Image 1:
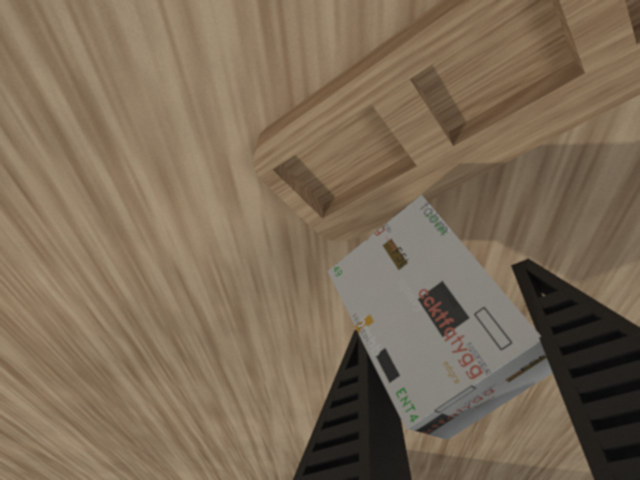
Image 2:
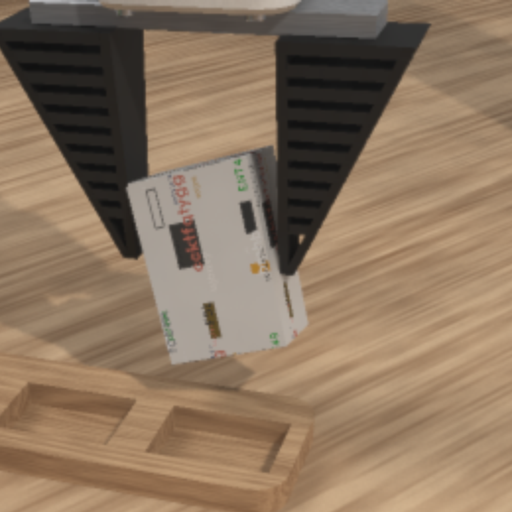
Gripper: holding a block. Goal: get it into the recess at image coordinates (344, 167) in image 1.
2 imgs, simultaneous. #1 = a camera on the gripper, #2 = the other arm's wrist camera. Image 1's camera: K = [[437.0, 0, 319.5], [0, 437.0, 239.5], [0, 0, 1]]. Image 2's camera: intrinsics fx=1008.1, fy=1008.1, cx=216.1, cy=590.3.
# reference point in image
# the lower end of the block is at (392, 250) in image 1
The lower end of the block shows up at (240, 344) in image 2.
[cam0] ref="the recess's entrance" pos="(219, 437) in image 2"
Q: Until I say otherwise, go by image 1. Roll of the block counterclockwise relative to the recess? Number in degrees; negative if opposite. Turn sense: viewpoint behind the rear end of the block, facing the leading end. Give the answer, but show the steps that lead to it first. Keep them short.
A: Across its leading end, its midline runs from (348, 284) to (437, 214)
Matched to the recess, that would run from (348, 284) to (437, 214)
So it's rolled about 0°
Answer: 0

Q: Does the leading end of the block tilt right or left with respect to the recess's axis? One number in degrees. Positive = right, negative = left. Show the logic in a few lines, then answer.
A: Leading end at (392, 250)
50 mm back along its center line: (481, 384)
If it were straight, that would be at (410, 397)
The difference has a component of 74.3 px right
At about 4.11 px/mm, that's 74.3 / 4.11 = 18.1 mm
Its rear end leans asin(18.1 / 50) = 21° that way, so its leading end points left
Answer: -21

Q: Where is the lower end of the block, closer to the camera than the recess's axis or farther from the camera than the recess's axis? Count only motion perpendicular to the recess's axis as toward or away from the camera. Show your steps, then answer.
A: Image 1: leading end at (392, 250), recess at (344, 167)
Image 2: leading end at (240, 344), recess at (219, 437)
Let g be the gap along the axis, d the offset away from image 1's camera, and s the offset to the right in image 1
s ≈ 13.3 mm
In image 1 it looks 27.2 mm out along the axis: 0.58 g + 0.81 d - 0.06 s = 27.2
In image 2 it looks 28.5 mm out along the axis: 0.83 g + 0.38 d + 0.41 s = 28.5
Solving: g = 17.8 mm, d = 21.8 mm
Answer: Farther
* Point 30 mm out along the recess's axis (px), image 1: (345, 232)
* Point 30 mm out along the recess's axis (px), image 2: (218, 349)
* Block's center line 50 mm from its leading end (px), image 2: (202, 175)
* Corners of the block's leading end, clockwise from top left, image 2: (172, 365), (200, 342), (308, 324), (286, 347)
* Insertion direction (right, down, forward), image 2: [0.01, 0.74, 0.68]
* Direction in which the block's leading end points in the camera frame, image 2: [0.23, 0.88, 0.41]
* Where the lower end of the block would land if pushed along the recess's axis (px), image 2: (240, 394)
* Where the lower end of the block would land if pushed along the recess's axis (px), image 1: (387, 214)

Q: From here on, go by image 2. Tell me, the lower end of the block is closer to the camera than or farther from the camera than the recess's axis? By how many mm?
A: Farther, 24.7 mm
